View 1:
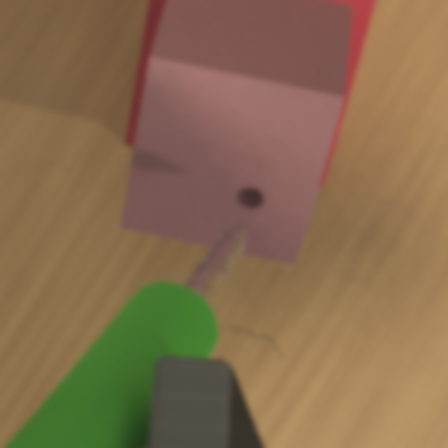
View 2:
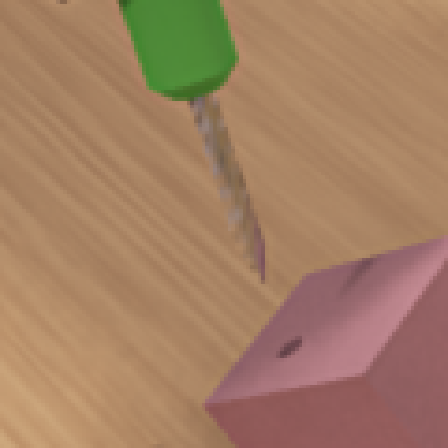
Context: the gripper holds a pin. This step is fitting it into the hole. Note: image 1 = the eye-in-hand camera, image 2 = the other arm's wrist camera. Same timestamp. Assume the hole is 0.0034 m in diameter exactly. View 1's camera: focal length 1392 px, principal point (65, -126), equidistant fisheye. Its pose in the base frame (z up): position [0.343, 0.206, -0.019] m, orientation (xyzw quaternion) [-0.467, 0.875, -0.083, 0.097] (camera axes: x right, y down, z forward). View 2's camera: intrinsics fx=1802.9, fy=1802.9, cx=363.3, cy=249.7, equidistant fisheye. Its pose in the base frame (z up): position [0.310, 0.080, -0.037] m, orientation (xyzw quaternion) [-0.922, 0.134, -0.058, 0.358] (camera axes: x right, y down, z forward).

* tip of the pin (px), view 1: (244, 225)
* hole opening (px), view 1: (250, 198)
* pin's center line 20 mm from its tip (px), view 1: (184, 306)
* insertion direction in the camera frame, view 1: [0.22, -0.46, 0.86]
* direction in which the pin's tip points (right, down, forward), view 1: [0.41, -0.20, 0.89]
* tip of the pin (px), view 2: (263, 282)
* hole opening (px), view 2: (290, 347)
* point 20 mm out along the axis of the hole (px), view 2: (178, 208)
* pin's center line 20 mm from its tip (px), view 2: (204, 107)
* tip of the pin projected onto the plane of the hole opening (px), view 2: (311, 341)
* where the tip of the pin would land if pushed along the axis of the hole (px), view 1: (253, 177)

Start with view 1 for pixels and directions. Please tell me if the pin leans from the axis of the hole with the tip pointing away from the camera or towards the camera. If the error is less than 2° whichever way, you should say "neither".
away

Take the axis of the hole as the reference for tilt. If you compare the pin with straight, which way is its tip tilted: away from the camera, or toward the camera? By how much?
Away from the camera, 14.0 degrees

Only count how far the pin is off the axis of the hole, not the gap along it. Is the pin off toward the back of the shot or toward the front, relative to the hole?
Toward the front

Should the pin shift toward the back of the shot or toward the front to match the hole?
Toward the back
